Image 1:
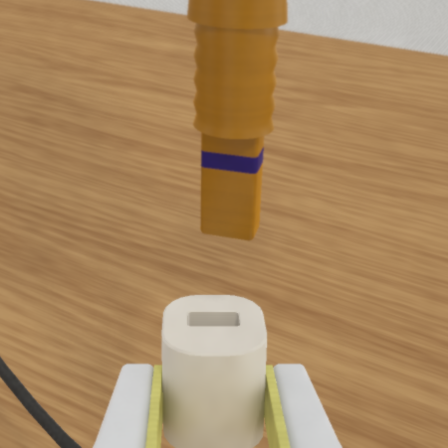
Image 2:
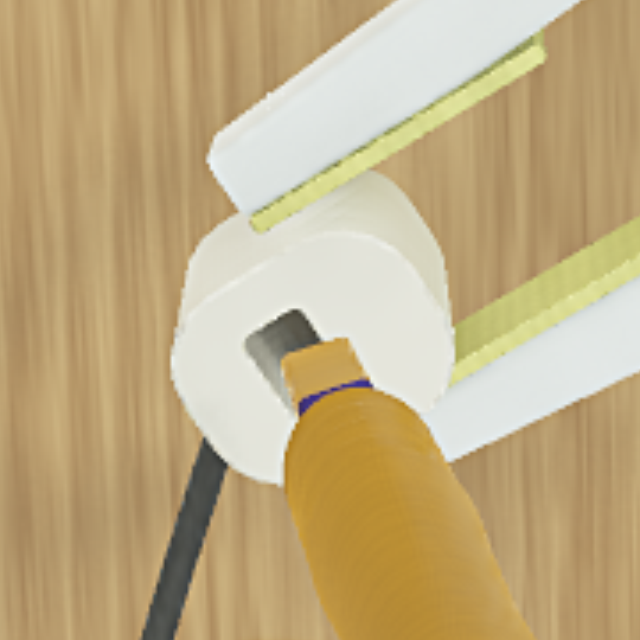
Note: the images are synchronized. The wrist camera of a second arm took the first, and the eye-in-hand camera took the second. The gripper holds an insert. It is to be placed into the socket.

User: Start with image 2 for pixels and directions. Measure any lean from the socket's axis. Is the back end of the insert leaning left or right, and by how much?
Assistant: Right, 7°

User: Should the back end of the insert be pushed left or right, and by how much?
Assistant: Left, 7°

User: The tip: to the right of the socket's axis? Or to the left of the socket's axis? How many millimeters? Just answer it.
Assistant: Right, 2.4 mm

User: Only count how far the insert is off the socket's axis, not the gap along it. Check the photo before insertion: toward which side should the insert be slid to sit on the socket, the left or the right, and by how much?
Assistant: The left, 2.4 mm

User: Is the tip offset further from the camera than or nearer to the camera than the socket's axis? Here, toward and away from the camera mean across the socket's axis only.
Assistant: Nearer

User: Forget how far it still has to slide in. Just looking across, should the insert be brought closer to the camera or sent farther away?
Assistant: farther away

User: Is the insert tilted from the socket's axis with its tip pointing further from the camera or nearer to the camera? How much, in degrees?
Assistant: Further, 5 degrees

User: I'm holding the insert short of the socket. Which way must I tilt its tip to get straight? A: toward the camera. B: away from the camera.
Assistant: A

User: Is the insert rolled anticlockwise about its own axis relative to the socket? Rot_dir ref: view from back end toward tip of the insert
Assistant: No

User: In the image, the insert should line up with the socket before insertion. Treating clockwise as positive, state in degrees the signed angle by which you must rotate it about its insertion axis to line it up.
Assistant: -17°
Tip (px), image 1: (229, 229)
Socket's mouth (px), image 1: (213, 318)
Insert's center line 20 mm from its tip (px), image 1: (233, 119)
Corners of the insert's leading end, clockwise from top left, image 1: (209, 218), (258, 226), (251, 241), (200, 233)
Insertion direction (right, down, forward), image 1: [0.00, 0.95, 0.32]
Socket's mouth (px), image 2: (300, 369)
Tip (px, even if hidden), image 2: (330, 400)
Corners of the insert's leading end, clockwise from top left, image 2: (279, 357), (346, 335), (380, 442), (313, 464)
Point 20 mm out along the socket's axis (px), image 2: (295, 461)
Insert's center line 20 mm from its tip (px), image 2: (365, 481)
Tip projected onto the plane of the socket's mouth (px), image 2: (331, 315)
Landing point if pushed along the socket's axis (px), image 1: (228, 330)

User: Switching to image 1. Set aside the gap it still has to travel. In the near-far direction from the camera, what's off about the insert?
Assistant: It's too near the camera.
